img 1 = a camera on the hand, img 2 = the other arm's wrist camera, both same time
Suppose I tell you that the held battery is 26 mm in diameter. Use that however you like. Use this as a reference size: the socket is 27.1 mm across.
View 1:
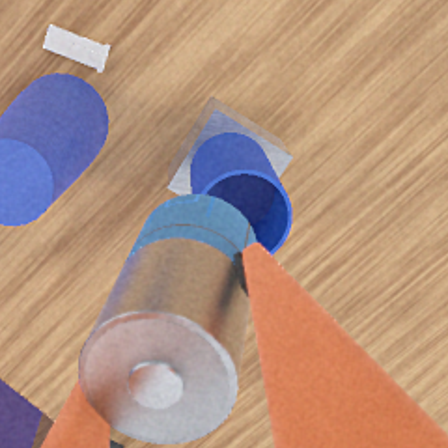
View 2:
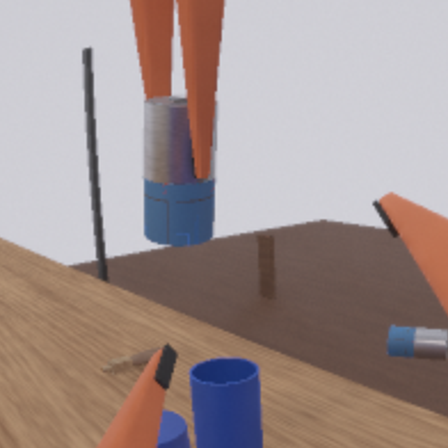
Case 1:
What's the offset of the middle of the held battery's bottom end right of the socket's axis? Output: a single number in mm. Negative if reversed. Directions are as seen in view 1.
-12.6

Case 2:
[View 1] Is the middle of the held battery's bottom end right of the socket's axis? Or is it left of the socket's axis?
Left

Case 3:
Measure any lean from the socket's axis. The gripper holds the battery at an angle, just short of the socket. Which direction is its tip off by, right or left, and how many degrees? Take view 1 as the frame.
Right, 10 degrees

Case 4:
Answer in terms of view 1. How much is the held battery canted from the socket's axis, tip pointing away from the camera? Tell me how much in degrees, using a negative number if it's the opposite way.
-4

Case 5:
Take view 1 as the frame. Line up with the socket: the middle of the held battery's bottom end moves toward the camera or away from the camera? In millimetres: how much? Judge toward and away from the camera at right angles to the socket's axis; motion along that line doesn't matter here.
Away, 13.8 mm

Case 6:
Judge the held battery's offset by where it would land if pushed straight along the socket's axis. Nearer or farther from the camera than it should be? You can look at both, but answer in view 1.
nearer
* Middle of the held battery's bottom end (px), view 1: (197, 249)
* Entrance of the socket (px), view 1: (242, 218)
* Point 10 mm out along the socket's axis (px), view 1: (245, 228)
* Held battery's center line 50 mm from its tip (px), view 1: (156, 382)
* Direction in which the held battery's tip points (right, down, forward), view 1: [0.16, -0.50, 0.85]
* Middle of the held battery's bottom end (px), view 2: (179, 234)
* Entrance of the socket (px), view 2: (224, 370)
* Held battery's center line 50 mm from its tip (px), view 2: (181, 99)
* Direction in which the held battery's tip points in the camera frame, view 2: [-0.06, 0.90, 0.42]
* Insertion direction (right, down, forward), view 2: [0.04, 0.96, 0.26]
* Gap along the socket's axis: 60.7 mm
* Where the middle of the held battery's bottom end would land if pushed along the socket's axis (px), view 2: (190, 384)
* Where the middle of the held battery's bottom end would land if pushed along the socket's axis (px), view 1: (192, 182)

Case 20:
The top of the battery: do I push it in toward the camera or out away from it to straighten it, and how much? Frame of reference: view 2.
Out away from the camera, 10 degrees

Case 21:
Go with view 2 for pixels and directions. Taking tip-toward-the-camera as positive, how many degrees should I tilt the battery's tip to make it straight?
10 degrees
